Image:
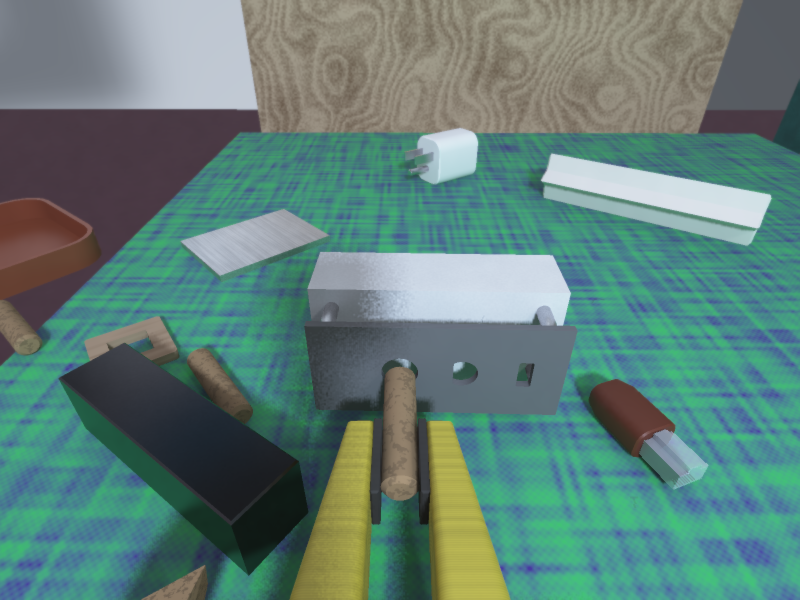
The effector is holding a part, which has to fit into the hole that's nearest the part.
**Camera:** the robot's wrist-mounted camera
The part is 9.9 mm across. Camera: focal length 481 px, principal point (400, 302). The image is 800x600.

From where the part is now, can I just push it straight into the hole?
Yes. It's lined up and straight, so slide it straight in.
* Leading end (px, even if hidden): (400, 375)
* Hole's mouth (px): (399, 372)
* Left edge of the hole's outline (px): (381, 371)
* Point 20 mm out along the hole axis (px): (397, 419)
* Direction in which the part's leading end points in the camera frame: [0.00, -0.57, 0.82]
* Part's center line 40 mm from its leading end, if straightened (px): (395, 482)
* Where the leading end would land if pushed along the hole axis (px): (400, 372)
